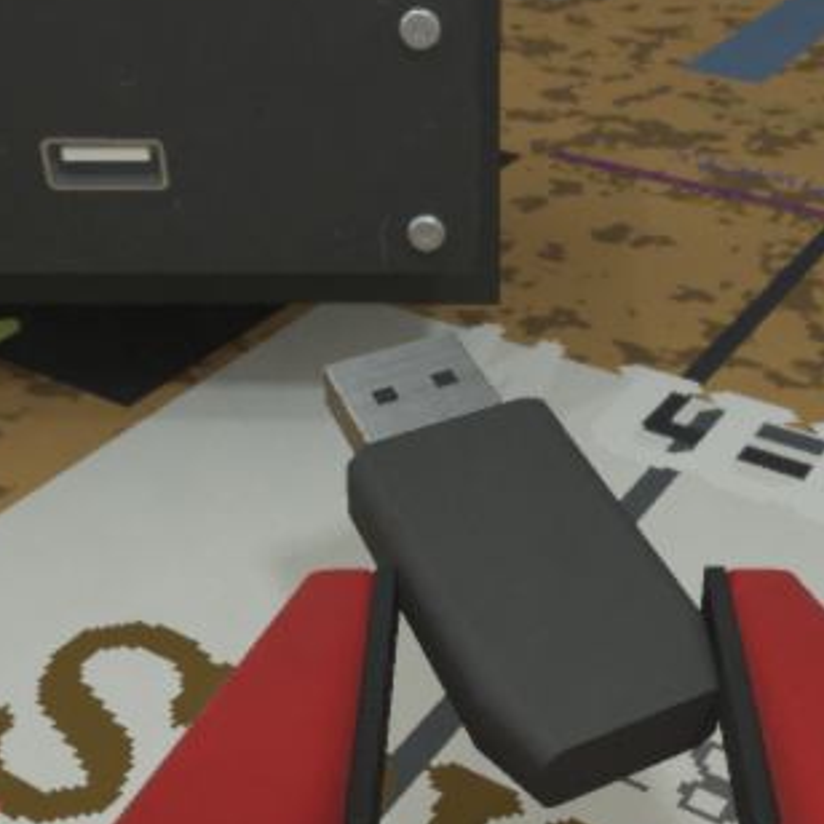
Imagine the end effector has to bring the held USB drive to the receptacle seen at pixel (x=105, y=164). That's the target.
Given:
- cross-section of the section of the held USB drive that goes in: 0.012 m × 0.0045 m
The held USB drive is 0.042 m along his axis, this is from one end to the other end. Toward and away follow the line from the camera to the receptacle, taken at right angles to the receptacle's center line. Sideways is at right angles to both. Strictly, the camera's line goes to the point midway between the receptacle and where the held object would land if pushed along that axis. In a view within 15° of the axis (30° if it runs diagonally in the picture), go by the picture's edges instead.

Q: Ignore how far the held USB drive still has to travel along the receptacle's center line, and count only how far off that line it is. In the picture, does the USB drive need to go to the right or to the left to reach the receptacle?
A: It needs to go to the left.

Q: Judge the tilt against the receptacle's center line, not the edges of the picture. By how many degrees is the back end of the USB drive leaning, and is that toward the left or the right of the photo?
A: 28°, toward the right.

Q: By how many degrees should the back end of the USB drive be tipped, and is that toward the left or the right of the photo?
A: 28°, toward the left.

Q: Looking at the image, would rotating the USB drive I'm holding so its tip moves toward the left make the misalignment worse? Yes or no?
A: Yes
